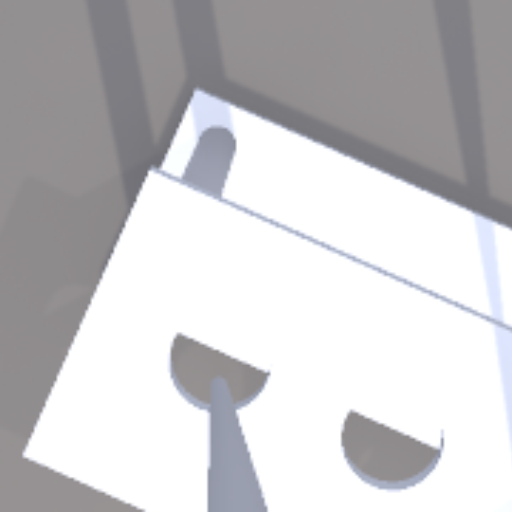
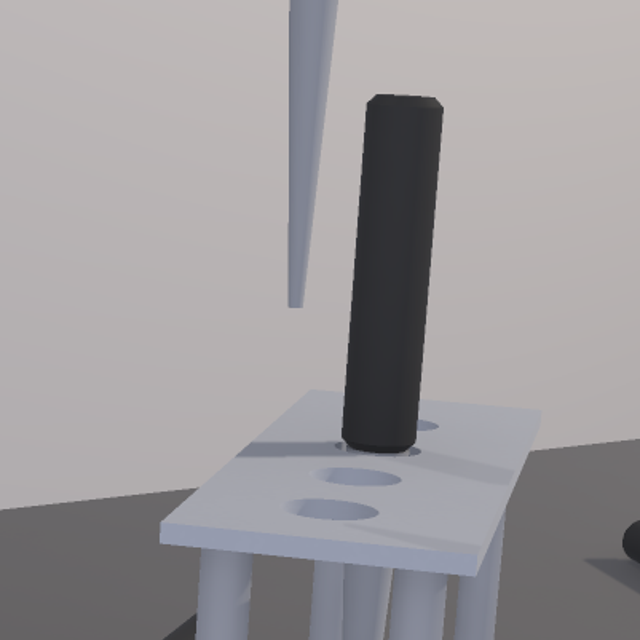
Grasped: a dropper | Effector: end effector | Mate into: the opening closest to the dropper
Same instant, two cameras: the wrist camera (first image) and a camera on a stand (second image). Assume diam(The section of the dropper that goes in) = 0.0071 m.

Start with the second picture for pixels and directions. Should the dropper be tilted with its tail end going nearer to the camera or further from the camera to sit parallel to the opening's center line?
nearer
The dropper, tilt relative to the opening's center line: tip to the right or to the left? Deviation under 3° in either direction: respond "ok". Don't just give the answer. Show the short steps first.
Tip at (295, 307)
20 mm back along its center line: (308, 96)
If it were straight, that would be at (310, 96)
The difference has a component of 2.6 px to the left
At about 10.58 px/mm, that's 2.6 / 10.58 = 0.2 mm
Its tail end leans asin(0.2 / 20) = 1° that way, so its tip points to the right
Final answer: ok
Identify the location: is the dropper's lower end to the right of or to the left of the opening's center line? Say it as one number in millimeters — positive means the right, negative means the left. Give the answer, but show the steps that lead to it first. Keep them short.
Tip at (295, 307), opening at (329, 509)
Gap along the axis ≈ 19.5 mm
Pushed straight in, it lands at (281, 505)
Its miss has a component of 47.5 px to the left
Scale that way ≈ 10.23 px/mm
Offset = 47.5 / 10.23 = 4.6 mm
Final answer: -4.6
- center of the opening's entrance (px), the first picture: (220, 361)
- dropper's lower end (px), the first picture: (218, 385)
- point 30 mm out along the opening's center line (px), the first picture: (192, 494)
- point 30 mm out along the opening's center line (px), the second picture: (352, 200)
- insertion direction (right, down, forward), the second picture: [-0.05, 0.97, 0.23]
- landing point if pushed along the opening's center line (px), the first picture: (233, 314)
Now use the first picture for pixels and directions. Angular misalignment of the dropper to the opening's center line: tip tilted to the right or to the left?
left
